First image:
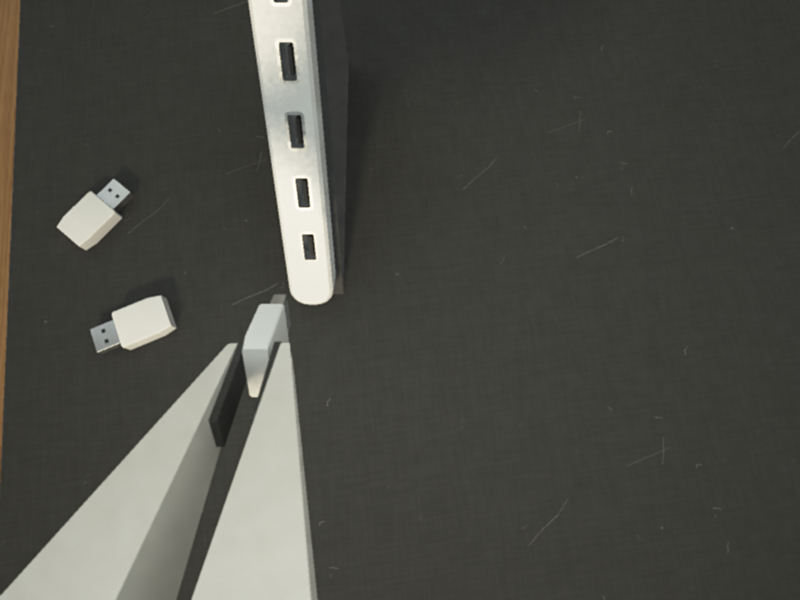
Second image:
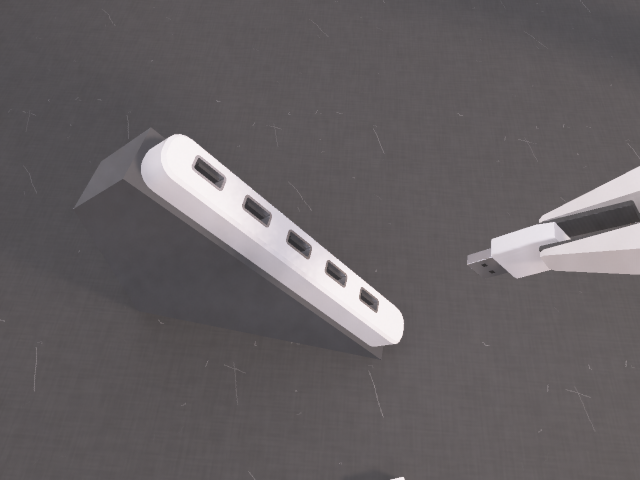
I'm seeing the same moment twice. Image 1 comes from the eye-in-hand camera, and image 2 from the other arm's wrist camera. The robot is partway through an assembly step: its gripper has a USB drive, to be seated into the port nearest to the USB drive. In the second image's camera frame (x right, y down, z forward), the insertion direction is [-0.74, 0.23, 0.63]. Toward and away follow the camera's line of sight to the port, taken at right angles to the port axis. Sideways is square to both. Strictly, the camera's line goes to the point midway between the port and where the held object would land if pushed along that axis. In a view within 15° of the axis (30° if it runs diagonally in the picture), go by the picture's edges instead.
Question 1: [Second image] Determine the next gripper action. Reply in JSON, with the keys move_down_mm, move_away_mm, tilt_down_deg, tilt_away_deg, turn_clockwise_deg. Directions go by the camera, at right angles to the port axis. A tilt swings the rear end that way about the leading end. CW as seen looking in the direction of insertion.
{"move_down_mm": 4.3, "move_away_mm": 6.3, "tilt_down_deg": 4, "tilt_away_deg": 4, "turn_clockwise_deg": 0}
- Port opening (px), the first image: (309, 247)
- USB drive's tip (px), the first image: (282, 310)
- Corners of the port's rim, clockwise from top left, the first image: (301, 233), (313, 233), (316, 260), (304, 260)
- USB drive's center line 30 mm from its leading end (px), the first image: (262, 361)
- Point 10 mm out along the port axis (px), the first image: (305, 258)
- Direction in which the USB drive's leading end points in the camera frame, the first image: [-0.01, -0.48, 0.88]
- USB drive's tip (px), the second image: (475, 267)
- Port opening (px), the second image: (369, 299)
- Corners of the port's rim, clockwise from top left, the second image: (361, 288), (377, 301), (376, 311), (360, 298)
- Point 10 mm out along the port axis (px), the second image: (386, 296)
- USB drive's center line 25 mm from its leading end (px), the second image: (536, 249)
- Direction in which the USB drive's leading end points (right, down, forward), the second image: [-0.68, 0.29, 0.68]
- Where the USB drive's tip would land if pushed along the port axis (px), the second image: (359, 292)
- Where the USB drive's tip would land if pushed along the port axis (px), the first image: (306, 231)
